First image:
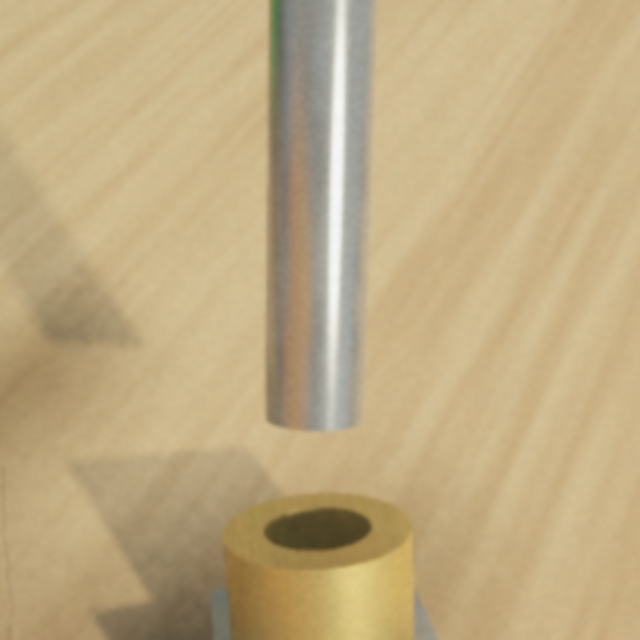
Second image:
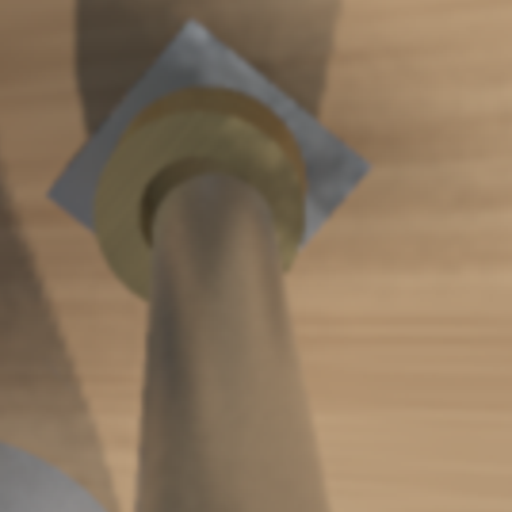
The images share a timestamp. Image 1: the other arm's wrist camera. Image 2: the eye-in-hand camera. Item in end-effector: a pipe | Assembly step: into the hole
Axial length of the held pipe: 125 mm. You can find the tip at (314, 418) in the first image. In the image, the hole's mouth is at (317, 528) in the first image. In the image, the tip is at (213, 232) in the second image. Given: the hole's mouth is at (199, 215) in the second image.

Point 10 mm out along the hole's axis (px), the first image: (314, 463)
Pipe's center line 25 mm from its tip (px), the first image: (317, 242)
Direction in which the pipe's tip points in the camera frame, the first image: [-0.03, 0.97, 0.24]
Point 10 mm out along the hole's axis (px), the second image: (193, 239)
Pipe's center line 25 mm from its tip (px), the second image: (218, 309)
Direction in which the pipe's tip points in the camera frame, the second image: [-0.08, -0.16, 0.98]
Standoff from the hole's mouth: 15 mm
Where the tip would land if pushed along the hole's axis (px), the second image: (222, 196)
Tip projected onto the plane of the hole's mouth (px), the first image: (318, 517)
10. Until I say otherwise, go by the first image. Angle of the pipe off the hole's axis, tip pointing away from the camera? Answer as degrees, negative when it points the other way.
-3
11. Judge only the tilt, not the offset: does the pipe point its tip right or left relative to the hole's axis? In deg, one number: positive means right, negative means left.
-4
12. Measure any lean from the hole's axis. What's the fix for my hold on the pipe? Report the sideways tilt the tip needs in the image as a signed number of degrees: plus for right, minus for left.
4°
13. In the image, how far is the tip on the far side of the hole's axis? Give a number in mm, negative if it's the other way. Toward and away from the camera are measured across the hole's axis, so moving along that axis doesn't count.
4
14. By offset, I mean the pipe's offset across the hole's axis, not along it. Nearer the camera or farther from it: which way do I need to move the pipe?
Nearer the camera.
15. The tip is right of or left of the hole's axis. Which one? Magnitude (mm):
0 mm
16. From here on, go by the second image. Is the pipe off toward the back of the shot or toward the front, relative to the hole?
Toward the front
